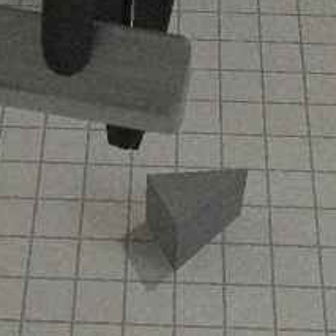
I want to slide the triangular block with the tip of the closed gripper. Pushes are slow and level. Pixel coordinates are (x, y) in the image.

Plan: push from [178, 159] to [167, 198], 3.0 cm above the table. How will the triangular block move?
It slides, and turns counterclockwise by about 30° (seen from above).
